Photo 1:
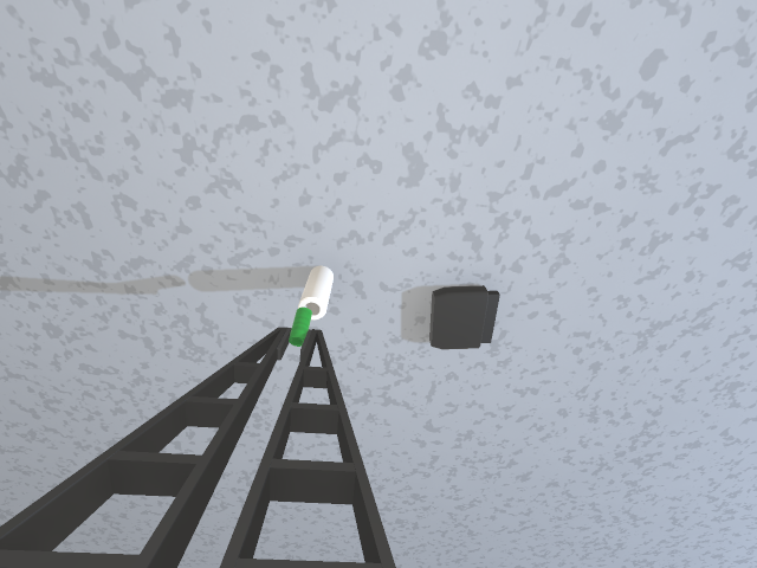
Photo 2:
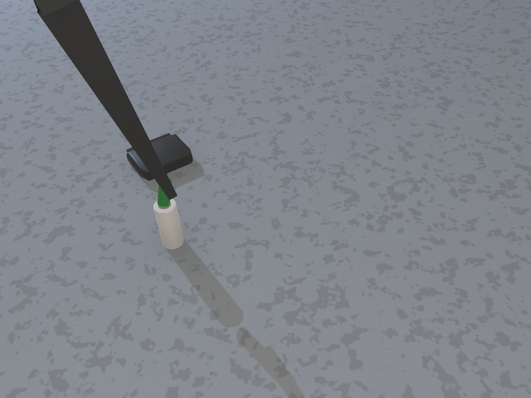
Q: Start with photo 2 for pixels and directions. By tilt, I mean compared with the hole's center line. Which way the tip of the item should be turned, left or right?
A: It should be turned to the right.
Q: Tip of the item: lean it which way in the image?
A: Right
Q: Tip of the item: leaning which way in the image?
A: Left
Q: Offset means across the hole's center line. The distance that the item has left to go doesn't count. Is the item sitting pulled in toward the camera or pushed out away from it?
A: Pulled in toward the camera, 2.7 mm.
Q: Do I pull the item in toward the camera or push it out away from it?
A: Push it out away from the camera, 2.7 mm.
